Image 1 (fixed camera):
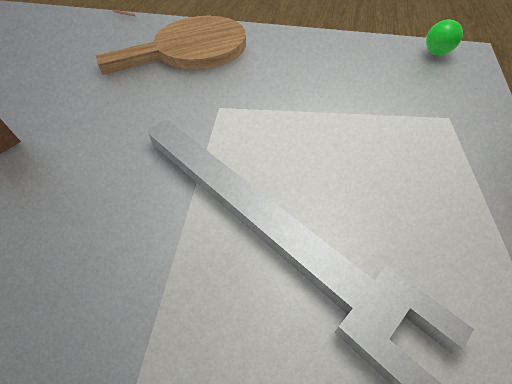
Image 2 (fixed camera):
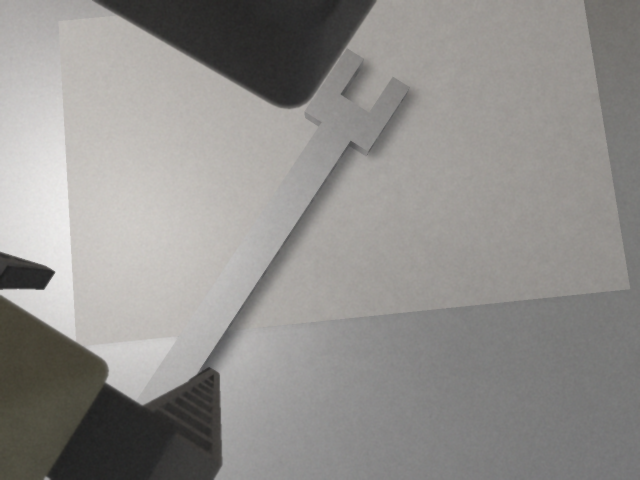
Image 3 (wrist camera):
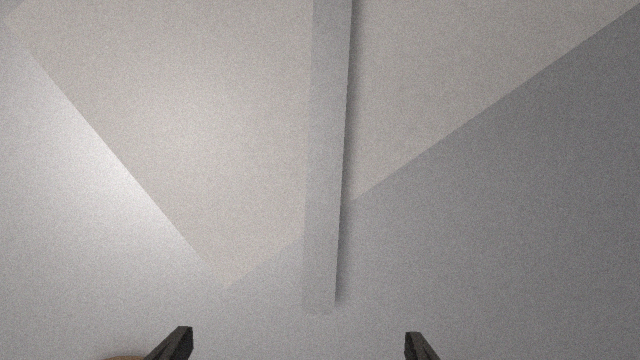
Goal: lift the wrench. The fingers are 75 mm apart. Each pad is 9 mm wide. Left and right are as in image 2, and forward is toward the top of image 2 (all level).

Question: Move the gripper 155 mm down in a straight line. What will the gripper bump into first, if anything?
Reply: Nothing
